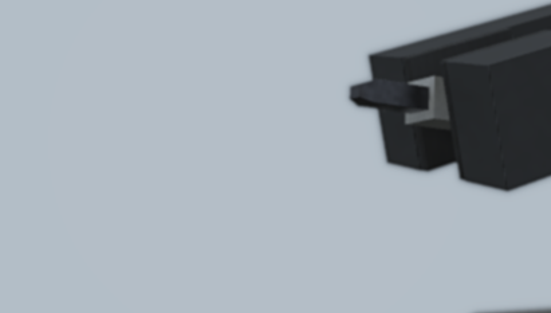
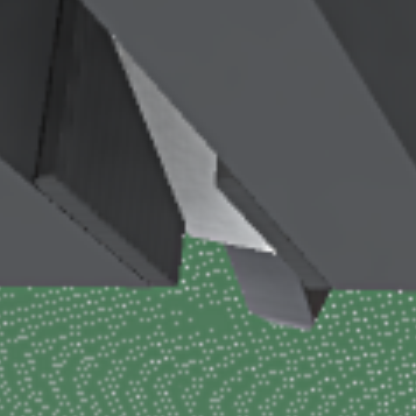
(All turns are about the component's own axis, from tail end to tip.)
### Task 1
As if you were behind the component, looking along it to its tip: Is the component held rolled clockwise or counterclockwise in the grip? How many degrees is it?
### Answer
12 deg clockwise

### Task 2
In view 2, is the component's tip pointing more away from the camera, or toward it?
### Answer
Away
